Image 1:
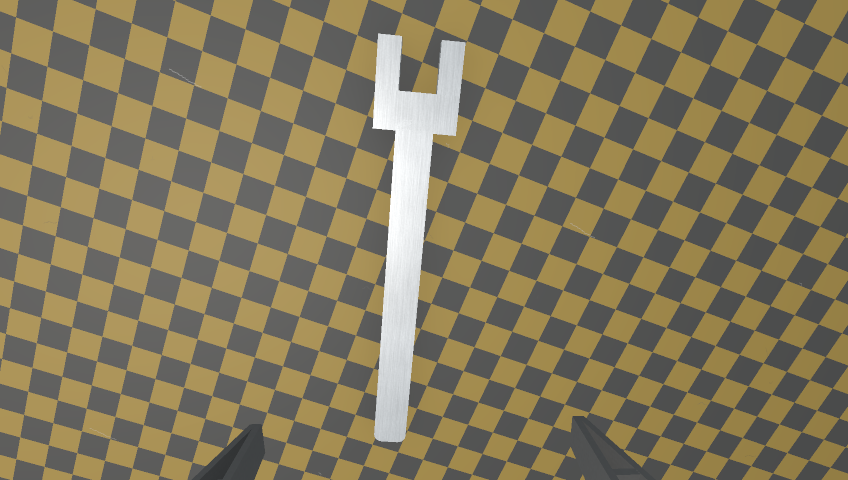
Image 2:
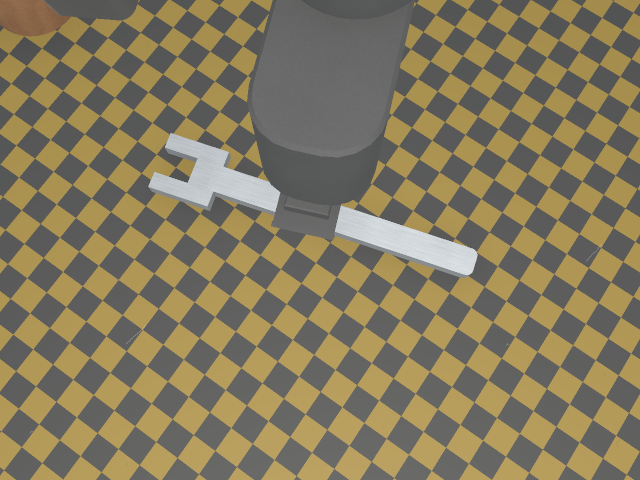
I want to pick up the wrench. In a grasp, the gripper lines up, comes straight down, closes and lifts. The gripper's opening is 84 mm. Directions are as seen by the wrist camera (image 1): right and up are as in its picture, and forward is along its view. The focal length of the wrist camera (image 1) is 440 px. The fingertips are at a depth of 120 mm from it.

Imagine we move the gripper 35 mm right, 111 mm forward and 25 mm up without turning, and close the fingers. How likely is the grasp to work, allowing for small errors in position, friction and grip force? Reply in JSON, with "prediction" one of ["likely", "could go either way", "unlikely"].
{"prediction": "unlikely"}

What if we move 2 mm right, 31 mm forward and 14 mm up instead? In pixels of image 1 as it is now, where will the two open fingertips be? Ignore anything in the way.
(300, 357) and (545, 352)
